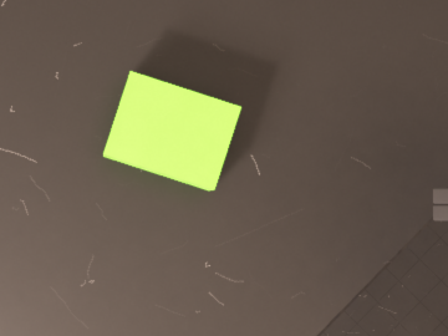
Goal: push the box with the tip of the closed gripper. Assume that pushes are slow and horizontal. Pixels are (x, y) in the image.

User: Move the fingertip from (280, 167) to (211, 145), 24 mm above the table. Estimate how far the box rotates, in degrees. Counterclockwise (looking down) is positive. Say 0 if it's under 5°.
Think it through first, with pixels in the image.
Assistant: In the image, it goes mostly left.
The center of mass is at (170, 132).
The push's line passes through the center of mass.
Pushing left, through the center of mass, slides it with almost no turn.
Answer: 0
